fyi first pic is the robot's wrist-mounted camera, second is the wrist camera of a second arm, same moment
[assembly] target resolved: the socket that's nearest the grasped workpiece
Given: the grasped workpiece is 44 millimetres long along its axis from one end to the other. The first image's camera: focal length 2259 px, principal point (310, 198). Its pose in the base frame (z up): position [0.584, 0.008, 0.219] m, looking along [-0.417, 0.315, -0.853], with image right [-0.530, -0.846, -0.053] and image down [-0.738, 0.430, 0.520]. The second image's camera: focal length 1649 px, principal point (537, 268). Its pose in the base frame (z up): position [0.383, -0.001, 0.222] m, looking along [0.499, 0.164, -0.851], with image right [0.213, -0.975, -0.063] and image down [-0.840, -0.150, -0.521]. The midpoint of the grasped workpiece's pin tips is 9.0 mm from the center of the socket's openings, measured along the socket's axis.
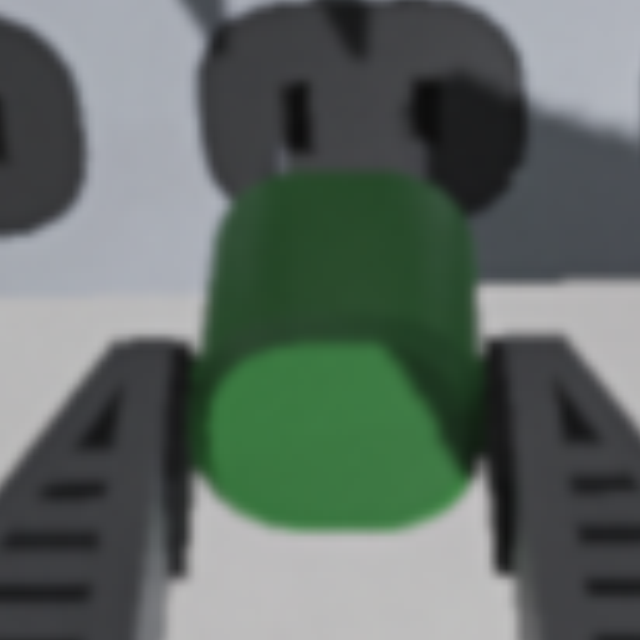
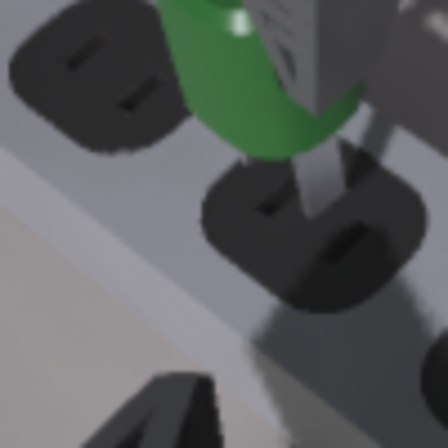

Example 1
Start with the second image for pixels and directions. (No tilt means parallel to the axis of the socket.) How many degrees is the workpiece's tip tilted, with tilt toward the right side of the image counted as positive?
-4°

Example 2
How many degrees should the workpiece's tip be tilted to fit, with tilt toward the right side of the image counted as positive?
4°

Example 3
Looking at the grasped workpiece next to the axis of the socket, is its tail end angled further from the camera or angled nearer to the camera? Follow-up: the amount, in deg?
0 deg

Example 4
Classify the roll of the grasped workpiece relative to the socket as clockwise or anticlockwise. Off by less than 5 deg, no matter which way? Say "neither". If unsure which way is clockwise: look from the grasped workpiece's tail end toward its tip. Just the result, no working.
neither

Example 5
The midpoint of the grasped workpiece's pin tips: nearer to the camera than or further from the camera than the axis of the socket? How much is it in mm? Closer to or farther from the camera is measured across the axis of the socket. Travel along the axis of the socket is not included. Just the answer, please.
further, 1 mm

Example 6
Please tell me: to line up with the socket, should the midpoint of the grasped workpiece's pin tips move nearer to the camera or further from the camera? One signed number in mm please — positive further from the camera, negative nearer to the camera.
-1

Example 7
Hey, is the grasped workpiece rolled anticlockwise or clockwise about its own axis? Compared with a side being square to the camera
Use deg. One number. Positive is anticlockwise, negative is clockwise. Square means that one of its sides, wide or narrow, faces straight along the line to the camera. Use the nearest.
32
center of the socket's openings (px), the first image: (361, 116)
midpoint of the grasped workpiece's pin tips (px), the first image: (346, 168)
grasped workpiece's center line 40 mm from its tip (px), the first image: (338, 407)
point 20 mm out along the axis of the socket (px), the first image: (353, 227)
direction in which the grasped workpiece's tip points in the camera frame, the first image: [0.03, -0.47, 0.88]
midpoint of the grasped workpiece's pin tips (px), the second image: (293, 177)
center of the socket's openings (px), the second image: (313, 216)
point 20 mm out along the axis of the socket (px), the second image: (285, 131)
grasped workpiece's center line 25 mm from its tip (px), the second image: (267, 58)
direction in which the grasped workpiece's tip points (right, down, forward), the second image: [0.01, 0.54, 0.84]
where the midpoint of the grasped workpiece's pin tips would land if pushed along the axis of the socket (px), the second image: (306, 214)
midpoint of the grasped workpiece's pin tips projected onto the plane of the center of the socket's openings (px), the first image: (350, 120)
